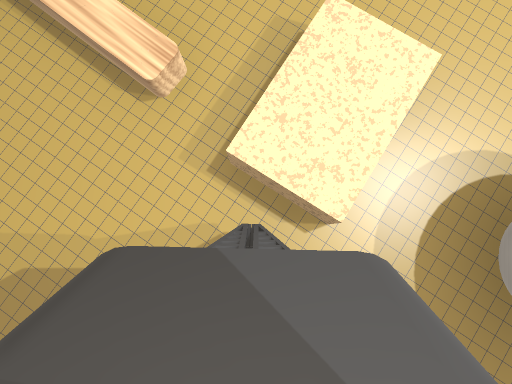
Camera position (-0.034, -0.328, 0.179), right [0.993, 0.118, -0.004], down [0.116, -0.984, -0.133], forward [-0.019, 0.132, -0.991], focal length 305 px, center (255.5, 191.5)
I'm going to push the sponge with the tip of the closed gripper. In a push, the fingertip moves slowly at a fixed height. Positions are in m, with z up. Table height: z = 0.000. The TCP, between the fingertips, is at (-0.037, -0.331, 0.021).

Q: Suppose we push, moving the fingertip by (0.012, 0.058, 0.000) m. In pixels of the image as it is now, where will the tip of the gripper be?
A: (285, 133)

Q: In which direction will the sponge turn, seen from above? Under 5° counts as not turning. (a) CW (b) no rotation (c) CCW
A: a

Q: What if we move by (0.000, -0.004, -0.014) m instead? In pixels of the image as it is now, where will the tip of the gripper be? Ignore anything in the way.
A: (250, 245)
